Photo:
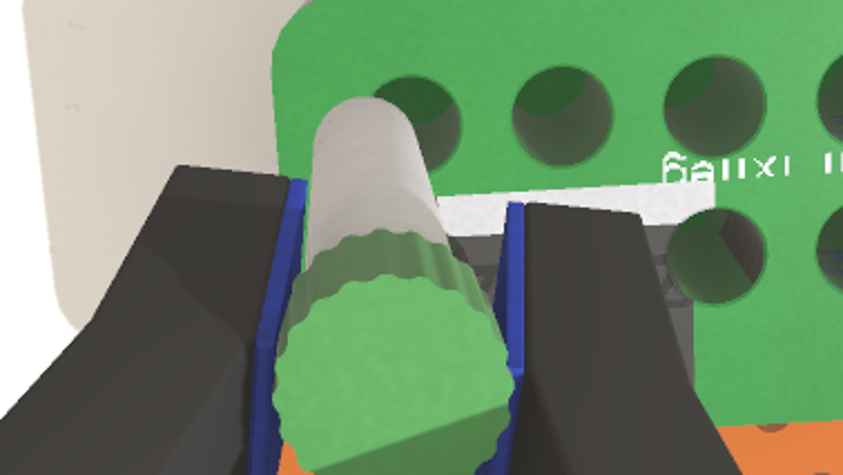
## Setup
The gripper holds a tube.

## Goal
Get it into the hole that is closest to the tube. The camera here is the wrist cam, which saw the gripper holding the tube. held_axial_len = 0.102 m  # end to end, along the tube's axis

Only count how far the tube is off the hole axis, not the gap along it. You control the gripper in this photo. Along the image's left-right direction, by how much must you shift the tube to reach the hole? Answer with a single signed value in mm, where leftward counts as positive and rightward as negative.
-4 mm
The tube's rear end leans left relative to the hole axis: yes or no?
No
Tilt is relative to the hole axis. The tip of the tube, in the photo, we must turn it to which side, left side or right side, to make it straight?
right
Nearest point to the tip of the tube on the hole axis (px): (405, 164)
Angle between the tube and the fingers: 18°
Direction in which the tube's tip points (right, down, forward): [0.00, -0.30, 0.95]
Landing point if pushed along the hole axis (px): (374, 112)
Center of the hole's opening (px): (410, 126)
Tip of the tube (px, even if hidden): (365, 147)
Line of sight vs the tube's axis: 8°
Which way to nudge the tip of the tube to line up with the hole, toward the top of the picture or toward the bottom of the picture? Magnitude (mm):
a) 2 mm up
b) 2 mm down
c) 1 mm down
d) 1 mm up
b
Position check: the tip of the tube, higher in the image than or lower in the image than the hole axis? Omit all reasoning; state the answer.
Higher
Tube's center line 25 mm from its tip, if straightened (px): (354, 188)
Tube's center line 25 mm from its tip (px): (369, 184)
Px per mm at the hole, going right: 8.4
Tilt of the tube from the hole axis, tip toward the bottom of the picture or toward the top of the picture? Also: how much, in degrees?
1° down
